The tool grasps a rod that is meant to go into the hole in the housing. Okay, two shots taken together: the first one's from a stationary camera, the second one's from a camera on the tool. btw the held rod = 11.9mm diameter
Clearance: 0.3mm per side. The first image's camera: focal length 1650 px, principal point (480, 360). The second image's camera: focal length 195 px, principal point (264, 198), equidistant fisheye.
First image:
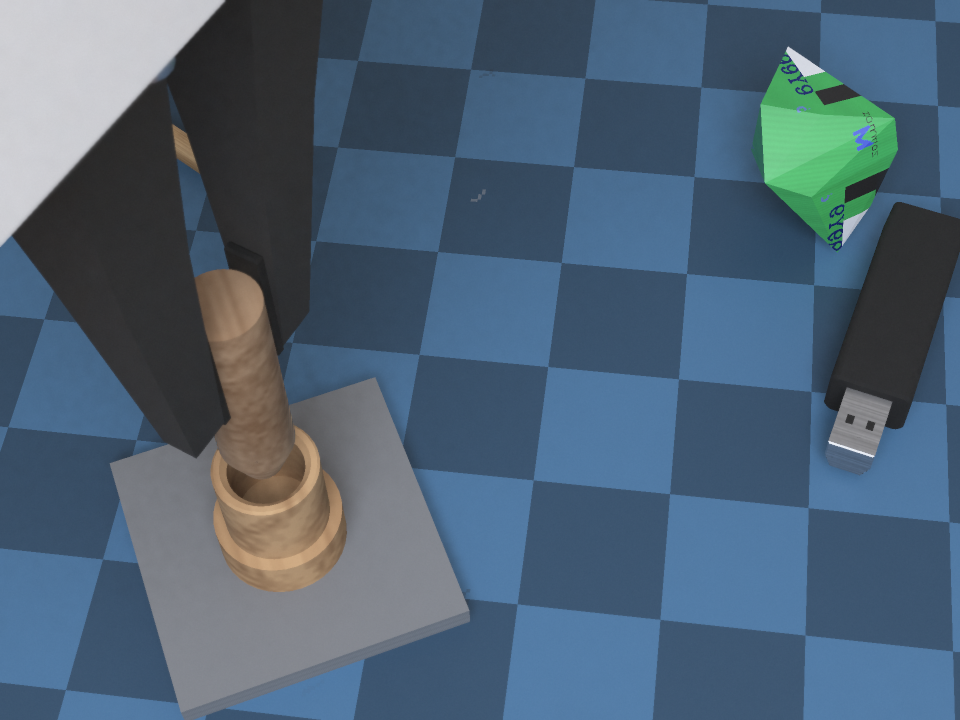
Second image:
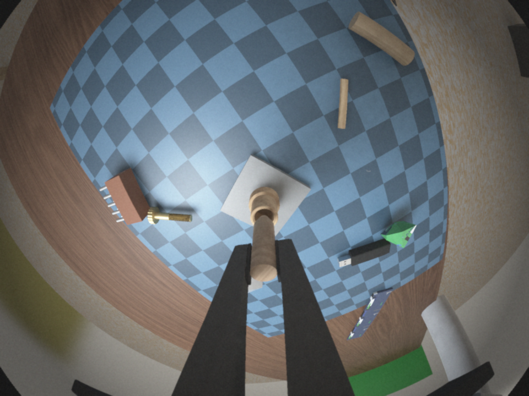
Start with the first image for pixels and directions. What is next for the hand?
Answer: It's lined up and straight, so guide it straight in.
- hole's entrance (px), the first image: (265, 465)
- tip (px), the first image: (262, 461)
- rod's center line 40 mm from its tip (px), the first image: (222, 313)
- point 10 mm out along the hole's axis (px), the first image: (256, 432)
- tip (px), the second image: (263, 219)
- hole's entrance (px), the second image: (264, 218)
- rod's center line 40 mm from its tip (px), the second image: (263, 269)
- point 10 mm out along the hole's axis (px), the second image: (264, 228)
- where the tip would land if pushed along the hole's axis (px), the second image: (263, 218)
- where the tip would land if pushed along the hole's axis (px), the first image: (264, 466)
